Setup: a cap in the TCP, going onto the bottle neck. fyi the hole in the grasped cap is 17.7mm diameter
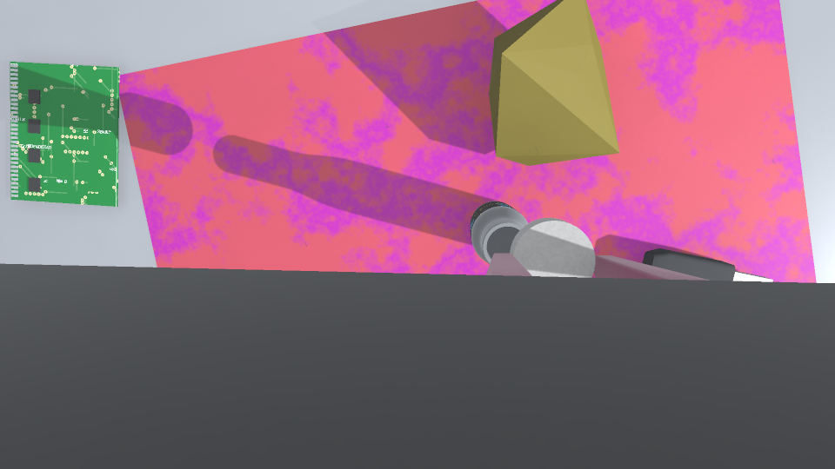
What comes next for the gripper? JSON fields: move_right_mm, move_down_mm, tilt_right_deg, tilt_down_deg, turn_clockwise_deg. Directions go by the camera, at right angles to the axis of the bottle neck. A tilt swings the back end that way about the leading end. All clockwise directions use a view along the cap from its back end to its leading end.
{"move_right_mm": -10.0, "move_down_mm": 0.5, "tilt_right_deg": 0, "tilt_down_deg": 0, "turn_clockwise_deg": 0}
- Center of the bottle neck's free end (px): (507, 247)
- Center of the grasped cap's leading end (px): (548, 255)
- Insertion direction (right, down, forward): [0.07, -0.10, 0.99]
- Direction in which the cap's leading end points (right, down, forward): [0.07, -0.10, 0.99]
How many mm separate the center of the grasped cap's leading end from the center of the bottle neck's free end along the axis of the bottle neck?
Can't tell exactly from nearly end-on: probably 19 to 41 mm. A side view would settle it.
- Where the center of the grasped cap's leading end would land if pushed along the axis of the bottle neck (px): (538, 245)
